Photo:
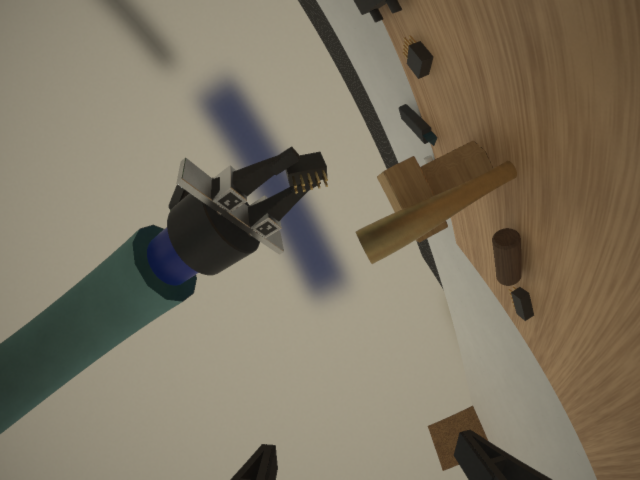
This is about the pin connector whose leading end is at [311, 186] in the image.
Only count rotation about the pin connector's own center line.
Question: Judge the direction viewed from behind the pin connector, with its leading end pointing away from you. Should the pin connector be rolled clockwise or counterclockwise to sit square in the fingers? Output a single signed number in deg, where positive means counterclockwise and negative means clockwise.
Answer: -28

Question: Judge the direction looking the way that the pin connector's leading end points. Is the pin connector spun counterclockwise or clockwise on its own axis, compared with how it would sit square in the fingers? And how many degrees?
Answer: 28° counterclockwise
